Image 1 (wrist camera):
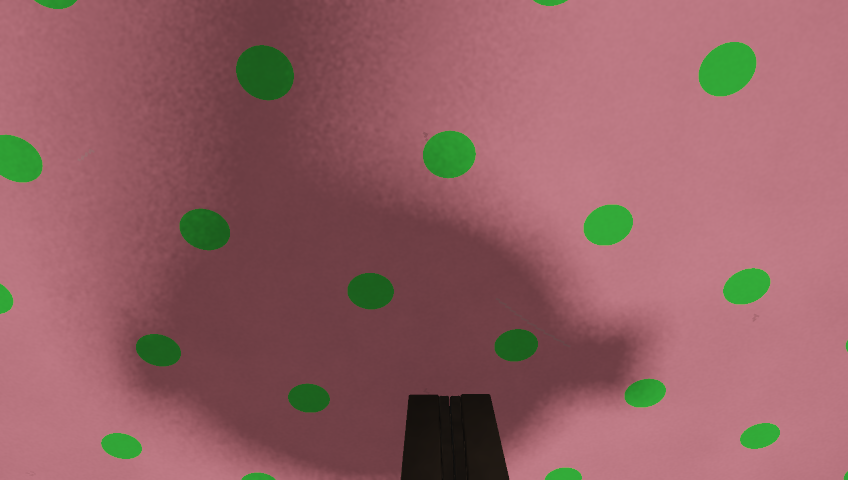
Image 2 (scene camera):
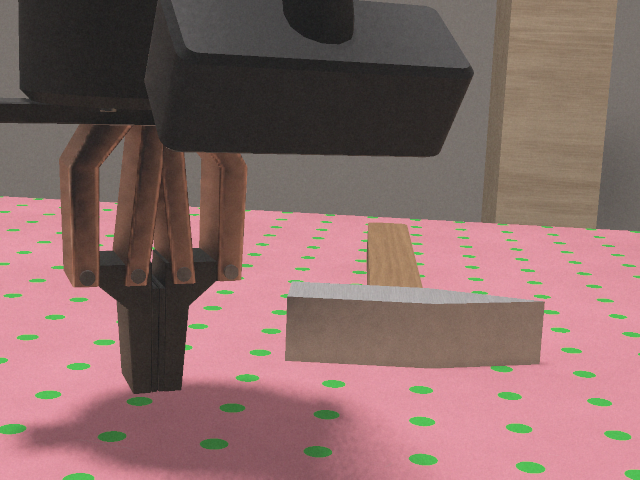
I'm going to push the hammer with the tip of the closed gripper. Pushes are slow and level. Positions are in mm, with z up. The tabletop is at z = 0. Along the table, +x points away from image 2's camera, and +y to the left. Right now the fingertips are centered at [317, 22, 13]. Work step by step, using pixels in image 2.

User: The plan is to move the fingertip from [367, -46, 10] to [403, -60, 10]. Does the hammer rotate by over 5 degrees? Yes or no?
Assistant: Center of mass: [389, 318]
Path: [353, 354] to [385, 329]
Looking along the push, its line passes 1 mm right of the center of mass.
That leaves almost no lever to turn it.
Answer: No
